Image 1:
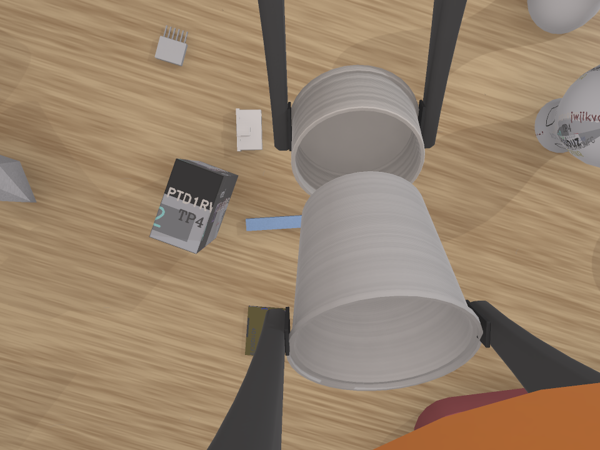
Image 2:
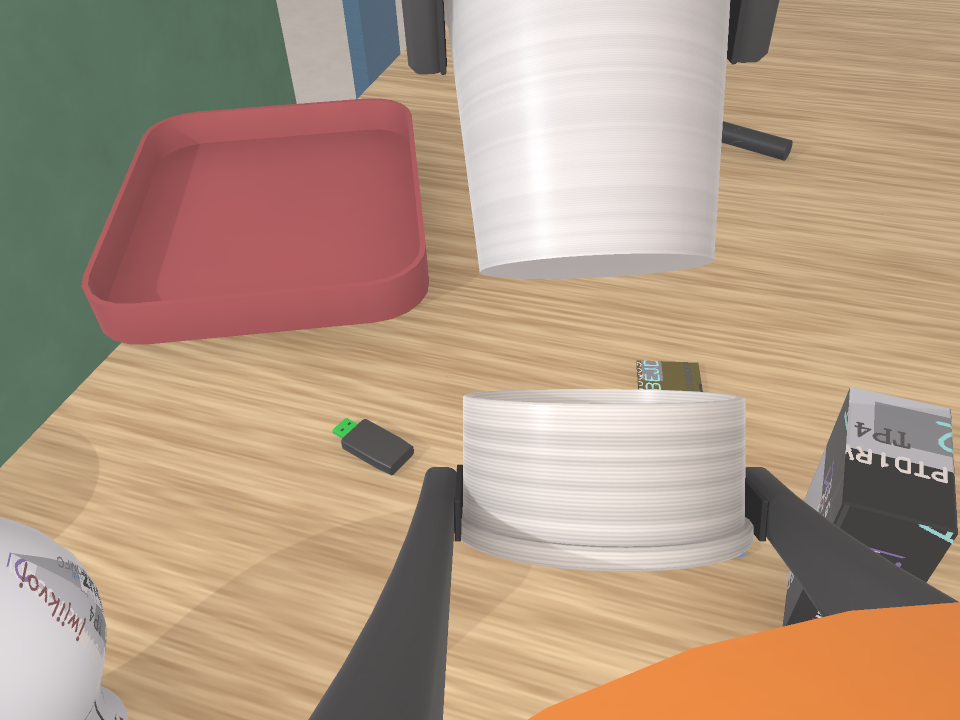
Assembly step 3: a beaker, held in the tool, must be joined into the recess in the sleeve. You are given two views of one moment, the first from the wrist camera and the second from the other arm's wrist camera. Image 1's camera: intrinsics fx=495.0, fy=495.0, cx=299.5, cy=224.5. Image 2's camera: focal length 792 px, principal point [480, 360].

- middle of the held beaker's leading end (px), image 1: [362, 217]
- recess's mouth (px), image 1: [357, 163]
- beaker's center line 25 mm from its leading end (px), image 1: [370, 270]
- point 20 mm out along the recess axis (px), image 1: [361, 198]
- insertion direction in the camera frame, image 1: [0.01, -0.75, 0.66]
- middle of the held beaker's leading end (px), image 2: [594, 268]
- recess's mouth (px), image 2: [600, 395]
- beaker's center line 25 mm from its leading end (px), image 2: [590, 143]
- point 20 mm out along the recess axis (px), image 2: [600, 293]
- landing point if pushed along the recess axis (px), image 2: [594, 393]
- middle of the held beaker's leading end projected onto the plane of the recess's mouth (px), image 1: [357, 171]
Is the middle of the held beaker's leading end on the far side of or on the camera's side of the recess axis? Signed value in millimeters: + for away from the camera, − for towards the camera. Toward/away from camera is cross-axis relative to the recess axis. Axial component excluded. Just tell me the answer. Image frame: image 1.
4.8
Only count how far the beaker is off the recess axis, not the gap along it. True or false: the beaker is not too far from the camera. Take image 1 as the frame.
False
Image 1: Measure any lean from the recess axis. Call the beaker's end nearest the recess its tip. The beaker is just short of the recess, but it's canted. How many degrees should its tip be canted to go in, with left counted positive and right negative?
-2°
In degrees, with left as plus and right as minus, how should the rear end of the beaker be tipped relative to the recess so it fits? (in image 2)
-2°
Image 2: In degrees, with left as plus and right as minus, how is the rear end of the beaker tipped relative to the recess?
+2°
